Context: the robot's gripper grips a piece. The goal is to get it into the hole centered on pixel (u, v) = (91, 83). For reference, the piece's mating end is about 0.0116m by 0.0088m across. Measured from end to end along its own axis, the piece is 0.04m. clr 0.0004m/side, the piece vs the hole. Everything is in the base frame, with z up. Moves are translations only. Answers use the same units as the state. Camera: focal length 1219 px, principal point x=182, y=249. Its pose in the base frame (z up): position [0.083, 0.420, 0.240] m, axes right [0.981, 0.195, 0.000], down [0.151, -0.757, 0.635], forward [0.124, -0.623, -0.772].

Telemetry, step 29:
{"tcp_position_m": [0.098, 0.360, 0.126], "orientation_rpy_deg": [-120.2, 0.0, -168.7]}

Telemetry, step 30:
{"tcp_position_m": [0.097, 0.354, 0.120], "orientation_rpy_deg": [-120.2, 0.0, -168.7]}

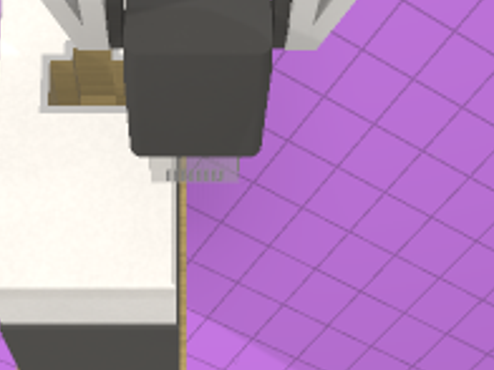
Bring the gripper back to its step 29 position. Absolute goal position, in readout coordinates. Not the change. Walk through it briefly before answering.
Now at [0.097, 0.354, 0.120]
Move by [0.001, 0.006, 0.006]
x: 0.097 + 0.001 = 0.098
y: 0.354 + 0.006 = 0.360
z: 0.120 + 0.006 = 0.126
Answer: [0.098, 0.360, 0.126]
